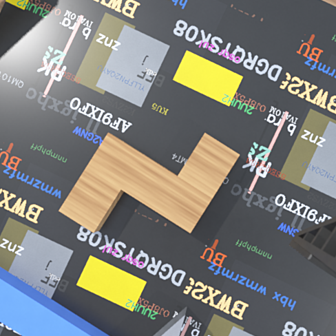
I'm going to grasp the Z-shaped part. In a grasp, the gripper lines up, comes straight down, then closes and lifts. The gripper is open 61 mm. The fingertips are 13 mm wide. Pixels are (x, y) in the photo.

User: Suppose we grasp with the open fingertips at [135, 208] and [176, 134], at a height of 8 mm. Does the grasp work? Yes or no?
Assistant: Yes
